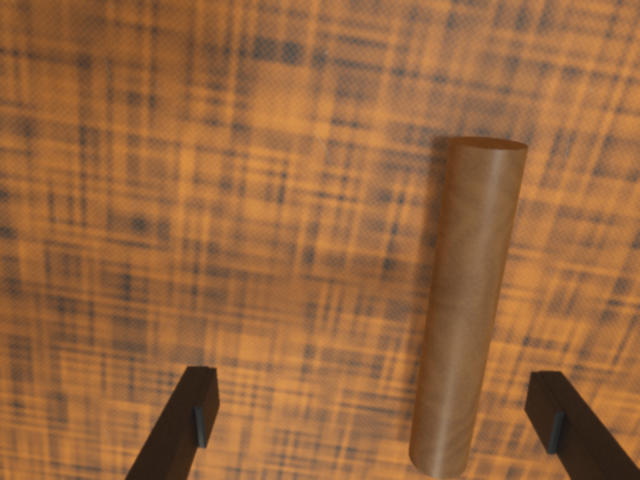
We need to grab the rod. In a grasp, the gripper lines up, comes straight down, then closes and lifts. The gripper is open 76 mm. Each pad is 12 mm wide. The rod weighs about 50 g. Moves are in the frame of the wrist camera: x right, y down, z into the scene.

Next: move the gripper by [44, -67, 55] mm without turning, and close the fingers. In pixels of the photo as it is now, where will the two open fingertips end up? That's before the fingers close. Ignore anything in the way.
[373, 155] and [586, 155]

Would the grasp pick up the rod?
Yes.

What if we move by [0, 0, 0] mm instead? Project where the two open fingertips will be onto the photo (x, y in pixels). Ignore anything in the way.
[220, 385] and [527, 390]

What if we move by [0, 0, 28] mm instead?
[237, 358] and [487, 362]

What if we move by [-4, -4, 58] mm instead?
[240, 329] and [448, 331]
